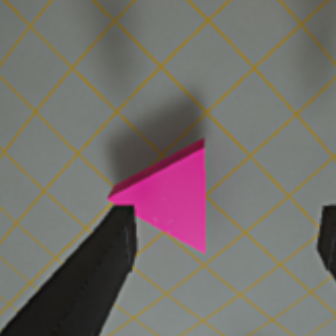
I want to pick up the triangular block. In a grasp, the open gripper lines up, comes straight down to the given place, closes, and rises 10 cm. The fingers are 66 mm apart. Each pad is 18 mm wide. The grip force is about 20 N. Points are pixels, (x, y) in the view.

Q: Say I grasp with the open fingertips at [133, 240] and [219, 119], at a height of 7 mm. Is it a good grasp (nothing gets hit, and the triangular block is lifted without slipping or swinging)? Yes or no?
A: Yes
